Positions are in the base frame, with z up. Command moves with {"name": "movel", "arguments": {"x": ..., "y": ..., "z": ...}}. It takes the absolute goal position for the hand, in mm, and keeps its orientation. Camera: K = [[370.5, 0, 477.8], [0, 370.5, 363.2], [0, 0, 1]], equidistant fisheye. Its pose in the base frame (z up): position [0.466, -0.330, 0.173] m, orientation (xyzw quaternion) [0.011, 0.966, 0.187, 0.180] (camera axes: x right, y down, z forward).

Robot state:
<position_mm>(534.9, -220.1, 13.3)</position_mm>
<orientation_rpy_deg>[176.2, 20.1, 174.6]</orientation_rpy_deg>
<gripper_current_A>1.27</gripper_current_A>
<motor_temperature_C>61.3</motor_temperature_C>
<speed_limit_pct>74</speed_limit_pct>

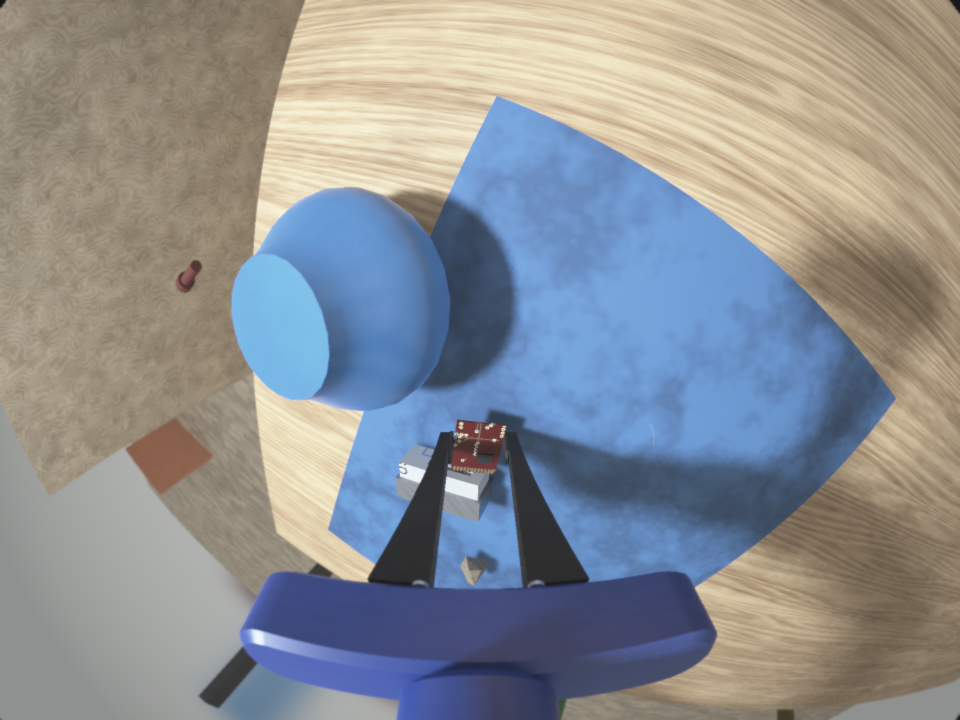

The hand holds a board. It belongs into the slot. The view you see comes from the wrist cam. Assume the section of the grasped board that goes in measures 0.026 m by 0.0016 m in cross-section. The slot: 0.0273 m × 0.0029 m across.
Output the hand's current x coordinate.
534.9
